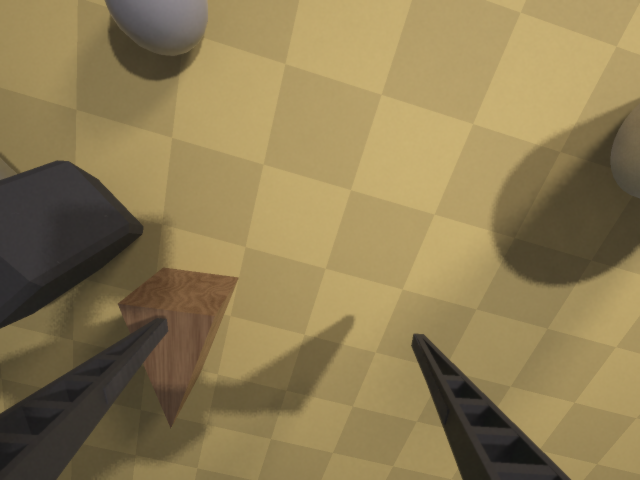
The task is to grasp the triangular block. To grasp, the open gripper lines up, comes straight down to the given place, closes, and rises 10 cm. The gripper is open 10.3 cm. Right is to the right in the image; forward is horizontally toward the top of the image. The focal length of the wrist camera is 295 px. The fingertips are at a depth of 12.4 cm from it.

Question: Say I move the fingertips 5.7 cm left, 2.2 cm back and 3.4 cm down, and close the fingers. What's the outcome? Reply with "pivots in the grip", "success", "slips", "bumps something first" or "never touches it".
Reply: success
